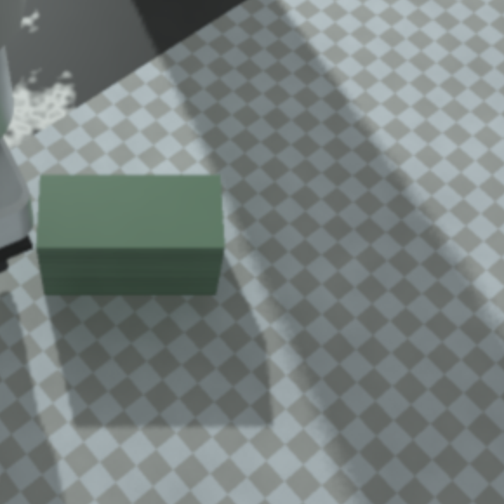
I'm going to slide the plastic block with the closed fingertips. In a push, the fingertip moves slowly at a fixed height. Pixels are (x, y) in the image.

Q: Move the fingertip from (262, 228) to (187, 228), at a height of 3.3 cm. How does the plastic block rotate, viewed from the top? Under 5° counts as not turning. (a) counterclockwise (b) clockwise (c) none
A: c
